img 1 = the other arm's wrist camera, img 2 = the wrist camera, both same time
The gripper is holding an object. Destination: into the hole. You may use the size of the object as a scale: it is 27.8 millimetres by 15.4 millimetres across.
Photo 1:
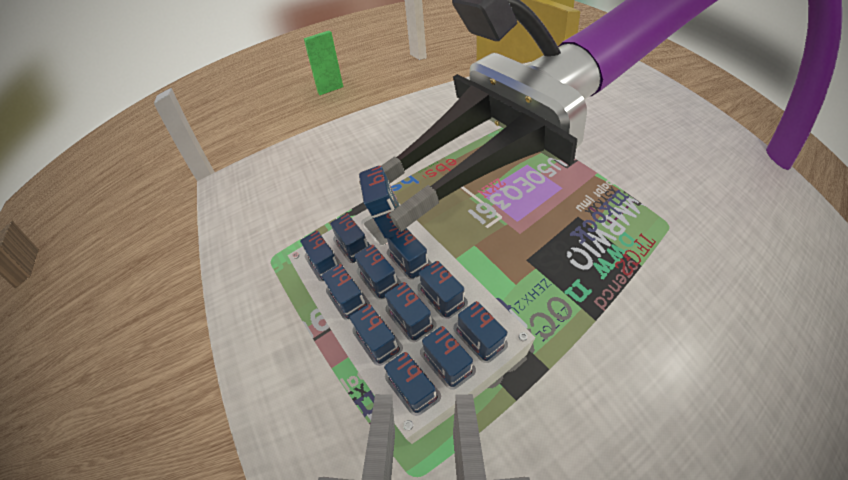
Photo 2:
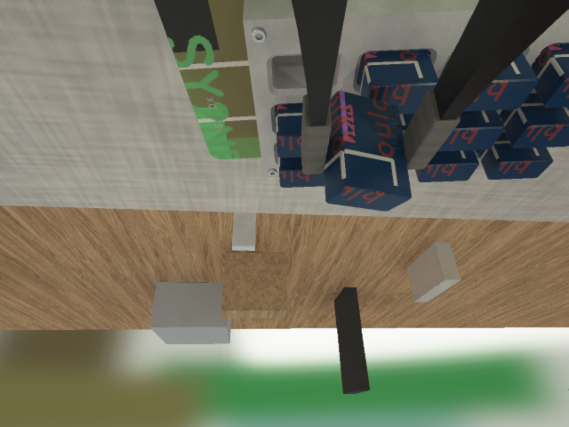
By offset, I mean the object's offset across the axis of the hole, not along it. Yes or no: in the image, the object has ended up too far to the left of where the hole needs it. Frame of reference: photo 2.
No
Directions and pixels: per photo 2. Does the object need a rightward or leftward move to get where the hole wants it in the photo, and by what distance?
Leftward, 19.5 mm
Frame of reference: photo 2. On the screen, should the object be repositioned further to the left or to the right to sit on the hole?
It should be repositioned further to the left.
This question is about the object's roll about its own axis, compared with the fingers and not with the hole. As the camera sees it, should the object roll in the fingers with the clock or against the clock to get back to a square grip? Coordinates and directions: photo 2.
against the clock
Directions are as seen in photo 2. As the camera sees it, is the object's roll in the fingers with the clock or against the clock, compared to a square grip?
with the clock
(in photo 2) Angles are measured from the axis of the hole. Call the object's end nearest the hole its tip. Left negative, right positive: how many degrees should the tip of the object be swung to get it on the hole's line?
-2.9°
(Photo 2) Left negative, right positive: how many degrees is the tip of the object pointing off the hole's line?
2.9°
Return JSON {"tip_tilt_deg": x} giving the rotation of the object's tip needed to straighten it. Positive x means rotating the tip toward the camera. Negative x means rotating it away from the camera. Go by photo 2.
{"tip_tilt_deg": -10.5}
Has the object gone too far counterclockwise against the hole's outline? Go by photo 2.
No
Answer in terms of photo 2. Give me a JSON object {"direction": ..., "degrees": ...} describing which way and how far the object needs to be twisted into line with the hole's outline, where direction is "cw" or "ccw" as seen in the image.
{"direction": "ccw", "degrees": 23.2}
